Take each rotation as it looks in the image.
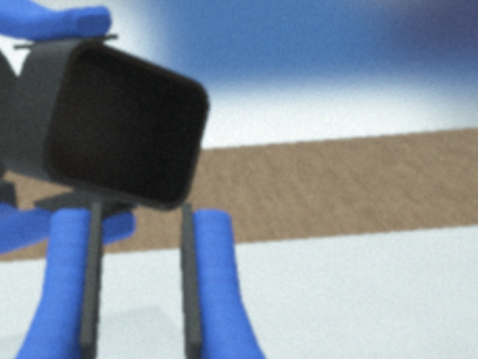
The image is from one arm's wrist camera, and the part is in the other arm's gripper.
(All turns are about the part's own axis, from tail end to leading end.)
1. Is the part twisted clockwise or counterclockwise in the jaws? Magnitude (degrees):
25° clockwise
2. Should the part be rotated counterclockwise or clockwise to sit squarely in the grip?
counterclockwise
